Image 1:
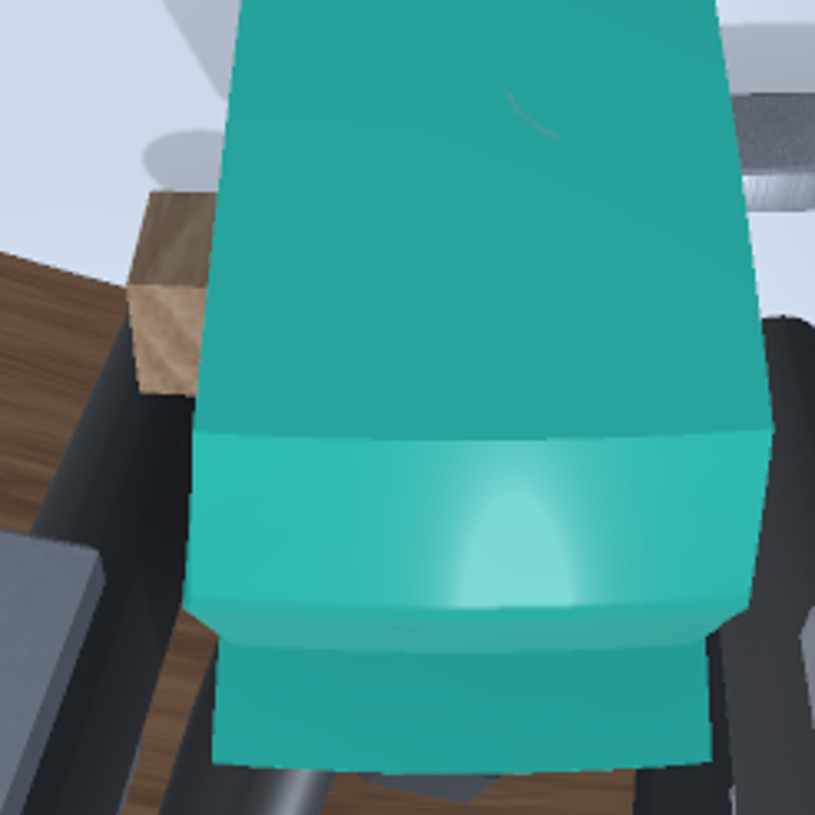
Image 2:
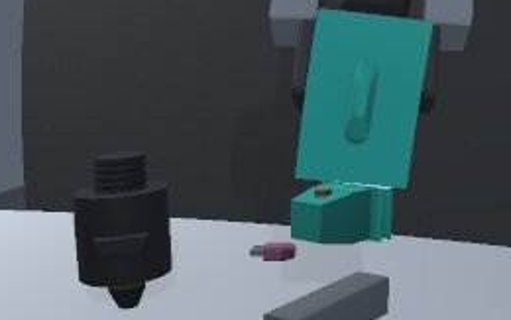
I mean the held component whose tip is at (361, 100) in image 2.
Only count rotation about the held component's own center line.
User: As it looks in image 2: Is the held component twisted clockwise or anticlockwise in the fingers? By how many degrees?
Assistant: clockwise, 5°

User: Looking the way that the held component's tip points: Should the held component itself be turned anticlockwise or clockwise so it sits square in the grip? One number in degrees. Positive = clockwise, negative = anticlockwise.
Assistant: 5

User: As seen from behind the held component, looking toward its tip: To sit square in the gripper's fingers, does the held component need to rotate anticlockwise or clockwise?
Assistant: clockwise

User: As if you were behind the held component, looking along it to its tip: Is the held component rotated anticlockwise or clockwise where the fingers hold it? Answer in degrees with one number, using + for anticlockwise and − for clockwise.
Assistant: 5
